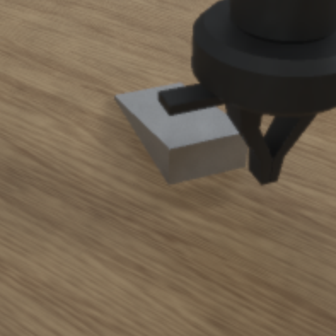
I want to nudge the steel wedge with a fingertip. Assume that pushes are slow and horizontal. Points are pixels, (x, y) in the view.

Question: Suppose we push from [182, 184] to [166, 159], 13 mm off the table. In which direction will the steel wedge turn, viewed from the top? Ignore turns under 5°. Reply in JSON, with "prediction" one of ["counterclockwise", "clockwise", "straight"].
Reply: {"prediction": "clockwise"}
